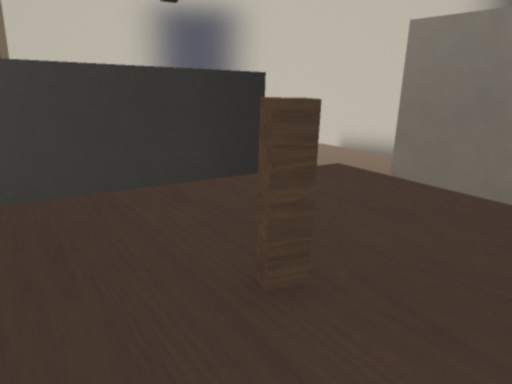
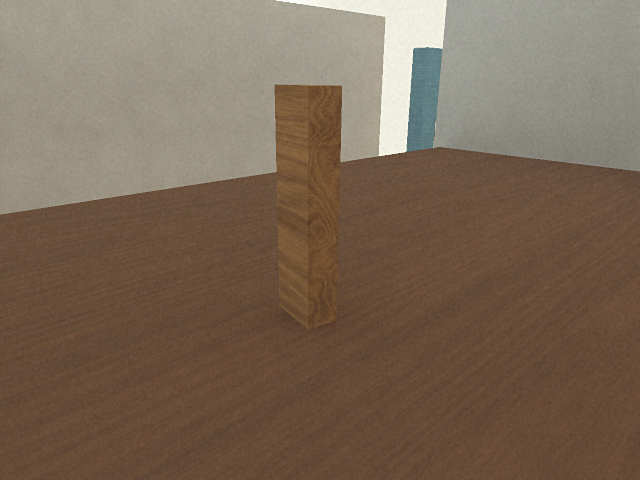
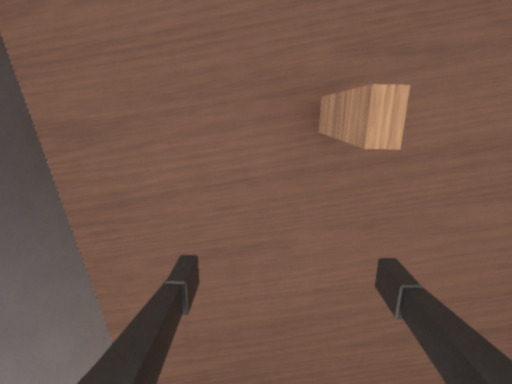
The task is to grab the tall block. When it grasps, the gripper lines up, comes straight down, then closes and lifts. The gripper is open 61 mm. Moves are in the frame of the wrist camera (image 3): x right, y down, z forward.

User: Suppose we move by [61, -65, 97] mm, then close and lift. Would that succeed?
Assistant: Yes.

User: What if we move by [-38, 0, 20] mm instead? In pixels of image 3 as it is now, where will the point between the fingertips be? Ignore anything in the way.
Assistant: [189, 257]

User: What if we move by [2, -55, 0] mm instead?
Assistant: [293, 111]

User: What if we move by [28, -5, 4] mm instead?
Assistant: [364, 255]

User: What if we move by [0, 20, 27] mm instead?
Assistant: [280, 299]

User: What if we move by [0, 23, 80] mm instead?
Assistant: [273, 272]
